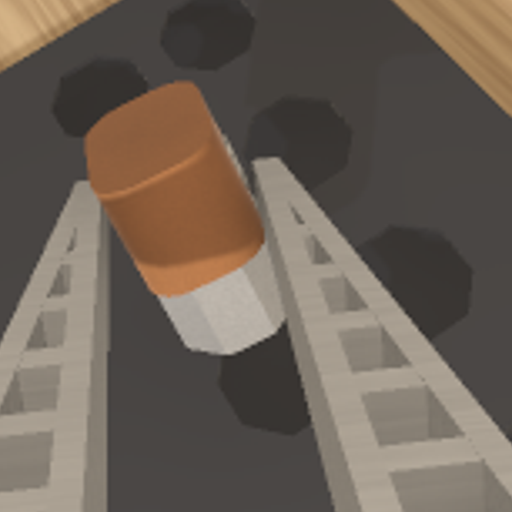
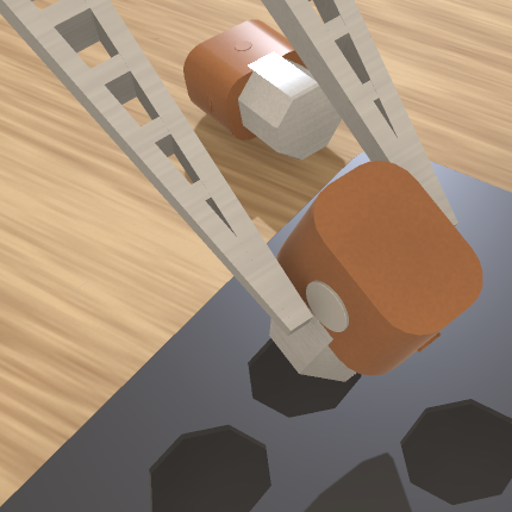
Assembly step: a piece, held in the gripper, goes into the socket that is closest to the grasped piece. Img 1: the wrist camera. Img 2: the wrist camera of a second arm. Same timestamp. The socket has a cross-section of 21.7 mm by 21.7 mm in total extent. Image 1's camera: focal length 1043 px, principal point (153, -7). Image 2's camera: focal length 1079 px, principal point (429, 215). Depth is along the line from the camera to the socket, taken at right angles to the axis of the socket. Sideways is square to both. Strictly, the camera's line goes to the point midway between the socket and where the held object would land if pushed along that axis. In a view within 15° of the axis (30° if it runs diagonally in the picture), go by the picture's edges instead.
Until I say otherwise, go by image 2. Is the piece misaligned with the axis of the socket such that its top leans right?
Yes
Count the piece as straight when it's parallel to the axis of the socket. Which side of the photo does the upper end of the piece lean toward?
The right.
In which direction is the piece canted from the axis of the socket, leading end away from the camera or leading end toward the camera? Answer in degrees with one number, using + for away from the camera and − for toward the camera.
23
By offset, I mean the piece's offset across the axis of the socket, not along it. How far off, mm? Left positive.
-5.3 mm
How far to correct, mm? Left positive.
5.3 mm
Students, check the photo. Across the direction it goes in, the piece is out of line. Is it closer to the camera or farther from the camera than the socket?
Closer
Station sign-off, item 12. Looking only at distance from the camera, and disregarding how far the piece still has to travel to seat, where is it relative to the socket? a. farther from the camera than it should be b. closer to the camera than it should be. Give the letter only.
b
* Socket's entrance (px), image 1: (279, 369)
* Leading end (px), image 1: (240, 308)
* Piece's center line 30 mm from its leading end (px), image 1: (165, 170)
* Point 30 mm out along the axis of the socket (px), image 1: (251, 305)
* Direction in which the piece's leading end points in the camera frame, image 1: [0.43, 0.84, 0.32]
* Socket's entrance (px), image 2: (304, 369)
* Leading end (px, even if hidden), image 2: (324, 325)
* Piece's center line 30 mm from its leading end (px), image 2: (383, 263)
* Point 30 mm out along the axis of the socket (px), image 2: (285, 266)
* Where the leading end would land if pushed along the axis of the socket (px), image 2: (333, 379)
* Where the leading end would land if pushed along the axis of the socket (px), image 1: (256, 342)
